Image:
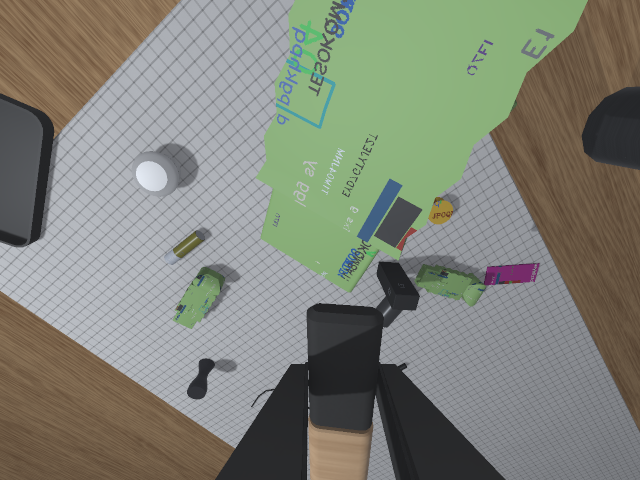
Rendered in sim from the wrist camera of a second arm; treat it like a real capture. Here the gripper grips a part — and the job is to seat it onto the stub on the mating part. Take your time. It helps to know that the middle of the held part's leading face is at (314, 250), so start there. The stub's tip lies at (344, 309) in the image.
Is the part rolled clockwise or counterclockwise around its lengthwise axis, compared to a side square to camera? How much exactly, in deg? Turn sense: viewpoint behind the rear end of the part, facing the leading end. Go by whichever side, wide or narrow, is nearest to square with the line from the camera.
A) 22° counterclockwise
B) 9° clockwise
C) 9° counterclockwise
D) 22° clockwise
B

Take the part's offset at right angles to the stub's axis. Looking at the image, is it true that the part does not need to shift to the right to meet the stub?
No

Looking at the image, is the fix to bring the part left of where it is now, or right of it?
The fix is to bring it right.

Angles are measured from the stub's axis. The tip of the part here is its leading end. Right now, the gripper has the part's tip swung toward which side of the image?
Left

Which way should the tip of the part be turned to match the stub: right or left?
Right
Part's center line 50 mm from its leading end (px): (420, 16)

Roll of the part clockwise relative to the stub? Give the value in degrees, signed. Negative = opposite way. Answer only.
17

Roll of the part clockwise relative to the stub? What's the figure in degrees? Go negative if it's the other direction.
17
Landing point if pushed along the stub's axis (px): (315, 296)
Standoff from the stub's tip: 14.1 mm
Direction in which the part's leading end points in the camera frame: [-0.29, 0.69, 0.66]

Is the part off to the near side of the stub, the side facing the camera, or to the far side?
far

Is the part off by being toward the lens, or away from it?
Away from the lens, 5.0 mm.

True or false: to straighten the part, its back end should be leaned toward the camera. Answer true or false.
false

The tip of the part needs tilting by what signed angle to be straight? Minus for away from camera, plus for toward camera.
+17°
